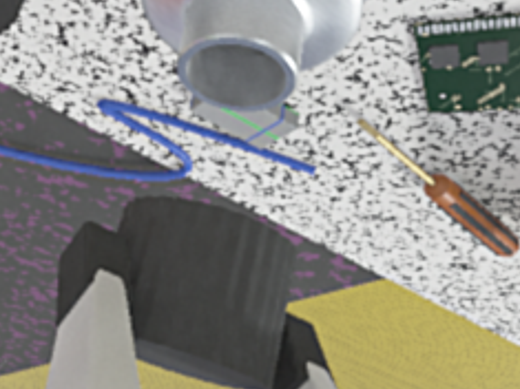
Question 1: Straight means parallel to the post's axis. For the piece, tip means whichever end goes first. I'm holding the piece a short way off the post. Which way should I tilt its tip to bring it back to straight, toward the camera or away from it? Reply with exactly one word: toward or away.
away
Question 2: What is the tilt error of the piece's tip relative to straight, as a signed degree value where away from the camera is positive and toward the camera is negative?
-10°
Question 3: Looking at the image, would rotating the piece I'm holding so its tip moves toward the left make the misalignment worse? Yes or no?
No
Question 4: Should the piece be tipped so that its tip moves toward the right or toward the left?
Its tip should move toward the left.
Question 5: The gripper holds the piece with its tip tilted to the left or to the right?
The tip is tilted to the right.
